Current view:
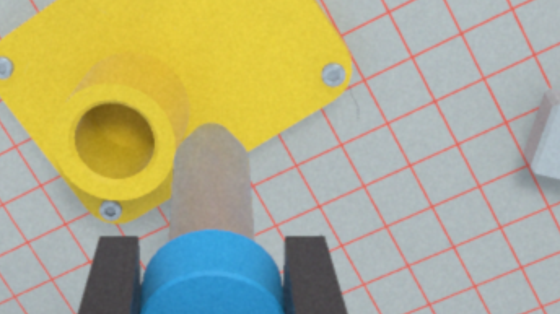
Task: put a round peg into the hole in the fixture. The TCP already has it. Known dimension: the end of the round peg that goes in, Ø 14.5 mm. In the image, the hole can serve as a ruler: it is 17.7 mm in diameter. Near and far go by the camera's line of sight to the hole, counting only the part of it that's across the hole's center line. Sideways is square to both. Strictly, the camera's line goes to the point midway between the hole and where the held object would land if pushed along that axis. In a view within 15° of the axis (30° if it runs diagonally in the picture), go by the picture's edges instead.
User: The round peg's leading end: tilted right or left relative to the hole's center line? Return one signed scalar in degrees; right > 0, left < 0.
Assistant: -8

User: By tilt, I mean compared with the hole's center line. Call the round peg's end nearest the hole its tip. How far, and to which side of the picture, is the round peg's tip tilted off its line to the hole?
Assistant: 8° to the left

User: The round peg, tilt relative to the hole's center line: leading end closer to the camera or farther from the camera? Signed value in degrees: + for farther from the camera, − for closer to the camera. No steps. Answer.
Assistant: -3

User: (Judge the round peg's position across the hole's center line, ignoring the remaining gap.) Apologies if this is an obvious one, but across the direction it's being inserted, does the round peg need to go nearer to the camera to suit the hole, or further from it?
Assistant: further

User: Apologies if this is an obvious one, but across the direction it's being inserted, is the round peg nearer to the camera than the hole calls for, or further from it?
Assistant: nearer
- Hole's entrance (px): (113,143)
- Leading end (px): (211,142)
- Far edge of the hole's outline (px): (99,177)
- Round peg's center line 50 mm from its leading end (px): (212,291)
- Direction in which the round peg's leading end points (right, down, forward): [0.03, -0.44, 0.90]
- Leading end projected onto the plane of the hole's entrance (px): (217,123)
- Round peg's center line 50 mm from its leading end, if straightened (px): (175,261)
